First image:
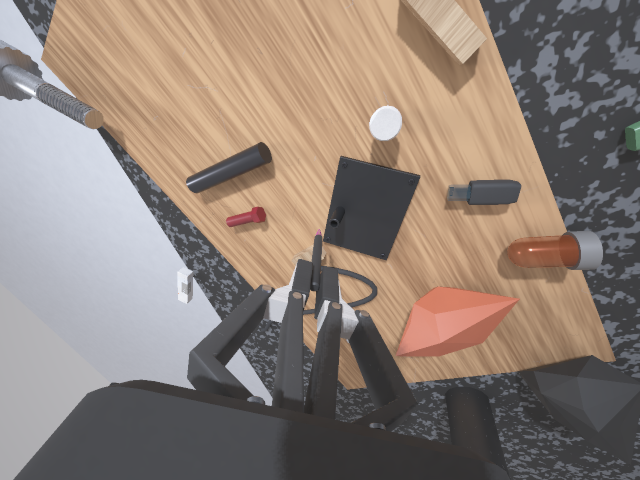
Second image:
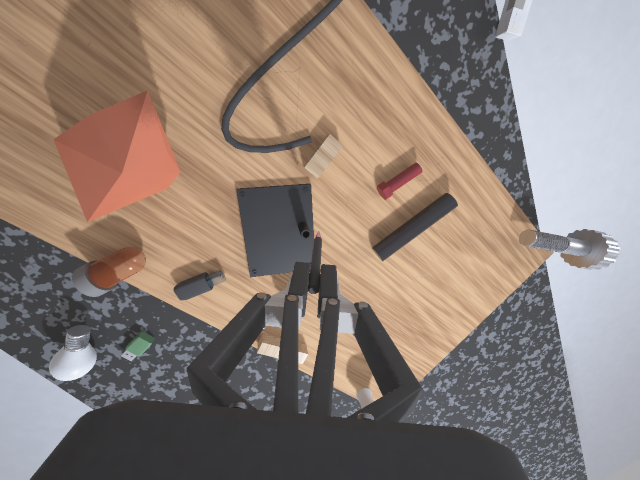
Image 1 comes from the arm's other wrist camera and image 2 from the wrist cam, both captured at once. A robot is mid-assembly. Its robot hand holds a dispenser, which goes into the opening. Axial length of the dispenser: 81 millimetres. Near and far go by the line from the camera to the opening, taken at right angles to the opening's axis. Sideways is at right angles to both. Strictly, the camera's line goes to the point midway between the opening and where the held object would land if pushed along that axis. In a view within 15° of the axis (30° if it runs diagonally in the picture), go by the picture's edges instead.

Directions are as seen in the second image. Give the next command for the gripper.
Swing the dispenser's rear end 15° right and 2° towards the camera, pivoting on its tip. Move the dispenser 11 mm left. Then slide it straight in.
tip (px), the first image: [319, 229]
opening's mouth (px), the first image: [333, 223]
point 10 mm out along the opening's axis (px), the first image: [331, 229]
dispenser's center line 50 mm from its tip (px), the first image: [316, 260]
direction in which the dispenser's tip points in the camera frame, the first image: [0.04, -0.46, 0.89]
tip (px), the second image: [318, 231]
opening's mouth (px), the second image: [306, 234]
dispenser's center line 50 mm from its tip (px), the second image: [315, 262]
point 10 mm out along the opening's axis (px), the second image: [307, 238]
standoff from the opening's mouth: 8 mm
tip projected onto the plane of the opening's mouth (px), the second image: [317, 228]
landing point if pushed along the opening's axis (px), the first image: [321, 224]
